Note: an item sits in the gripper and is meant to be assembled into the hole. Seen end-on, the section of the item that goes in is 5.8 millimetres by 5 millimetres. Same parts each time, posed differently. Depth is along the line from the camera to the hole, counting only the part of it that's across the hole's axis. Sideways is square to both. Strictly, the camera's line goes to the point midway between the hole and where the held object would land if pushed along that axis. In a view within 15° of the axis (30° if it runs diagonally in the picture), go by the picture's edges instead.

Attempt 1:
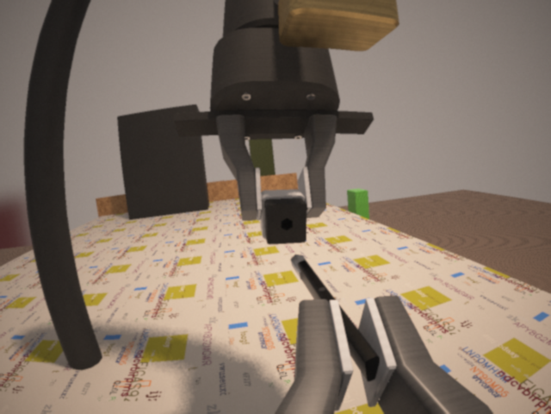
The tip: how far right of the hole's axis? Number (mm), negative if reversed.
-2
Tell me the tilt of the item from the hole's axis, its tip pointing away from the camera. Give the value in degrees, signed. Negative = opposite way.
-3
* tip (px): [297, 260]
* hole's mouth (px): [286, 224]

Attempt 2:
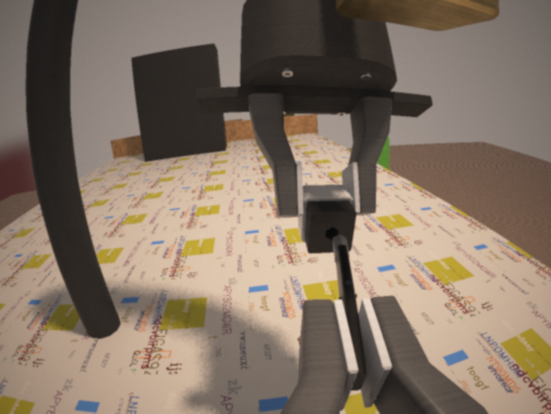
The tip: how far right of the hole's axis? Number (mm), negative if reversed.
2
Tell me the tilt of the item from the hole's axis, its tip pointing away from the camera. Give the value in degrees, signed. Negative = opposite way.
4
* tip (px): [339, 240]
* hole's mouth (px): [332, 233]

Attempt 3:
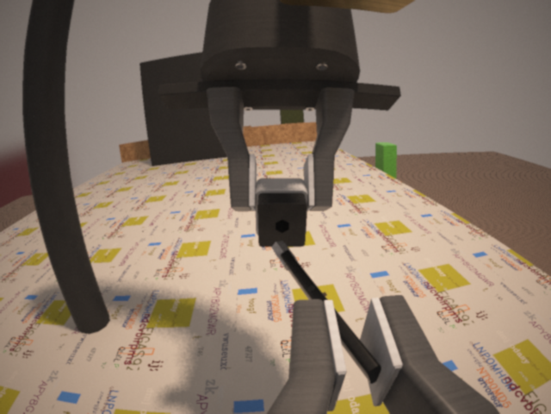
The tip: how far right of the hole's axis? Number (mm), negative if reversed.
-2
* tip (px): [278, 246]
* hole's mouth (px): [282, 226]

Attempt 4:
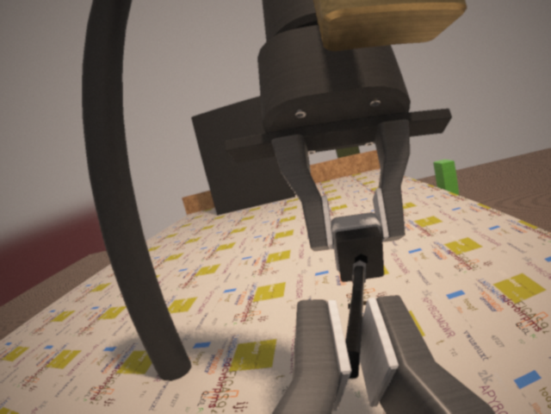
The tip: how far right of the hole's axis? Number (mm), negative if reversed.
-1
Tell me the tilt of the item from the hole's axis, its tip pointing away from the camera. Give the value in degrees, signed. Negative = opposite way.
10
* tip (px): [359, 267]
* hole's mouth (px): [361, 260]

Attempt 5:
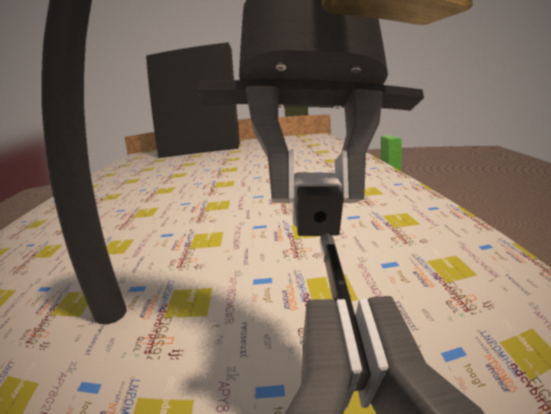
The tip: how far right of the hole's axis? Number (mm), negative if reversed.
0
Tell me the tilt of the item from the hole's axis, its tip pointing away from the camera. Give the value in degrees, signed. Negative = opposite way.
0
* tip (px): [326, 239]
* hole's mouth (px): [320, 217]

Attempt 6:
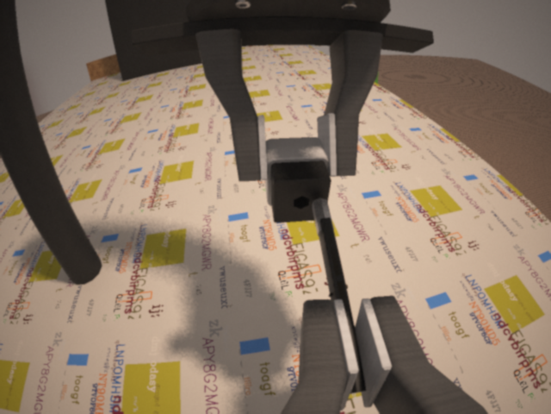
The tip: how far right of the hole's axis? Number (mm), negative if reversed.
6
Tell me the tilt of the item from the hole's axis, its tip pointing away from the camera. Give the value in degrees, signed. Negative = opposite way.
-8
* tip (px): [319, 202]
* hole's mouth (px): [301, 202]

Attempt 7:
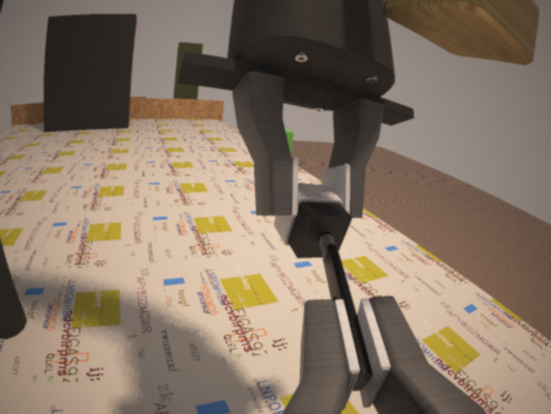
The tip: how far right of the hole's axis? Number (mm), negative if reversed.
0
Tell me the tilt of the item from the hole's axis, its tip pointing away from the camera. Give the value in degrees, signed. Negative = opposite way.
15
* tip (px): [326, 239]
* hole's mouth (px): [325, 238]
